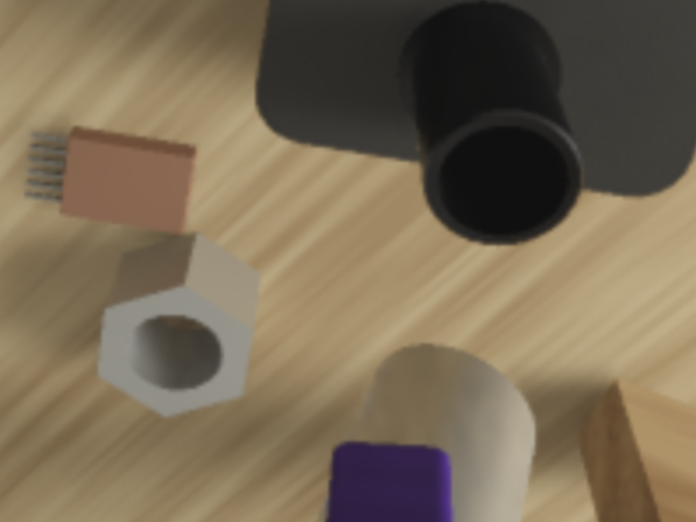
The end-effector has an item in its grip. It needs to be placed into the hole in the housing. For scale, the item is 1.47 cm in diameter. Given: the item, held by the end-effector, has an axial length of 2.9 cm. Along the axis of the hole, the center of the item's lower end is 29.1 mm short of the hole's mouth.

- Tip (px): [451, 412]
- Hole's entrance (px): [503, 182]
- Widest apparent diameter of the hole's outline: 132 px
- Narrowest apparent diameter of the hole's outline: 110 px
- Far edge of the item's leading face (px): [462, 477]
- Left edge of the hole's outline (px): [438, 191]
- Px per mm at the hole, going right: 8.6
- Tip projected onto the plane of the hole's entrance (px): [428, 197]

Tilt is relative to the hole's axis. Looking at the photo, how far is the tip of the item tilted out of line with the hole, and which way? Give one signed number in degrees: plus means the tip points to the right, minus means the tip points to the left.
19°
